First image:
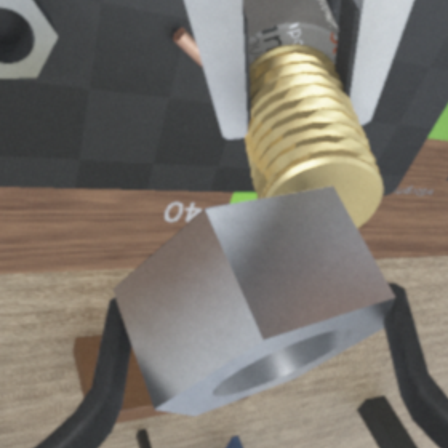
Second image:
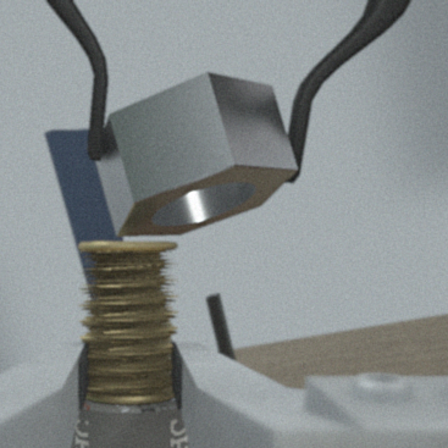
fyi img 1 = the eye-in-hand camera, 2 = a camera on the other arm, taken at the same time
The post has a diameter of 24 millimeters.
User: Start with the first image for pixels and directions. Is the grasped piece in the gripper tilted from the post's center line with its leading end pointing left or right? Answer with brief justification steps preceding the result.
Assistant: Leading end at (235, 258)
20 mm back along its center line: (281, 361)
If it were straight, that would be at (251, 360)
The difference has a component of 26.5 px right
At about 6.24 px/mm, that's 26.5 / 6.24 = 4.2 mm
Its back end leans asin(4.2 / 20) = 12° that way, so its leading end points left
Final answer: left
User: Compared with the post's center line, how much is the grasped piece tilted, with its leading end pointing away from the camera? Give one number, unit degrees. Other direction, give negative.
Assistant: -16
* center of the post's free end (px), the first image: (323, 206)
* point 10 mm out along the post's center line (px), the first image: (335, 248)
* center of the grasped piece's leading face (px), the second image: (203, 205)
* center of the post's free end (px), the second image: (128, 242)
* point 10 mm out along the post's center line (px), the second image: (127, 197)
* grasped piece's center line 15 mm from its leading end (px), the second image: (186, 144)
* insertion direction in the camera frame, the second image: [0.01, 0.99, 0.16]
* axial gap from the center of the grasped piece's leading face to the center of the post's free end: 8.2 mm
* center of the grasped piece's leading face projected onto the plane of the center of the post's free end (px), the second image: (203, 241)
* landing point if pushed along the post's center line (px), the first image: (230, 223)
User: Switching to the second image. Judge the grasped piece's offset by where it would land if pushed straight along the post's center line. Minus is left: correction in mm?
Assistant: -17.5 mm
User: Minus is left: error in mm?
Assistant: 17.5 mm
